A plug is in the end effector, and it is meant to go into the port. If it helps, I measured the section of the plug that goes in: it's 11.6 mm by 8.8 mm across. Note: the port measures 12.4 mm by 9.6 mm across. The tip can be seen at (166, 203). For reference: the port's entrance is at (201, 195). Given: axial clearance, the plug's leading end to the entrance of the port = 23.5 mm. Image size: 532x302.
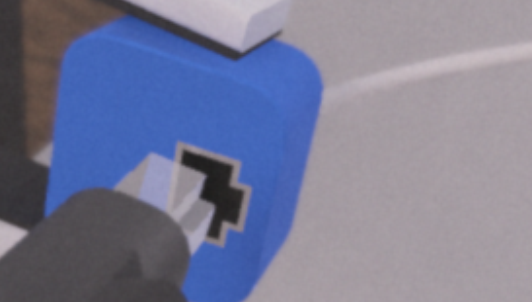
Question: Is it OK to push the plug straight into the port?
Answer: No. Twist the plug 6 deg counterclockwise, as seen from its tail end. Move the plug 4.7 mm left and 7.5 mm down in the image. Then guide it straight in.
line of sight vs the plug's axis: 29 deg
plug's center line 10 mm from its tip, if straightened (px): (136, 234)
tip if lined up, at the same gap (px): (141, 259)
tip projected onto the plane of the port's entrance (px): (224, 145)
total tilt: 1 deg
